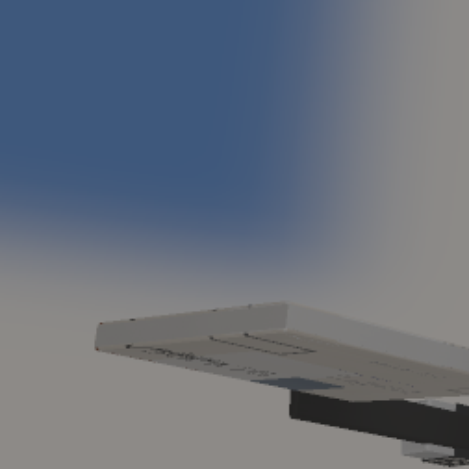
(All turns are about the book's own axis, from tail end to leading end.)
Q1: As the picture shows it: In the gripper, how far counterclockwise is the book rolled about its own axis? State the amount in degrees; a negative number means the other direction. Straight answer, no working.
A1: -4.9
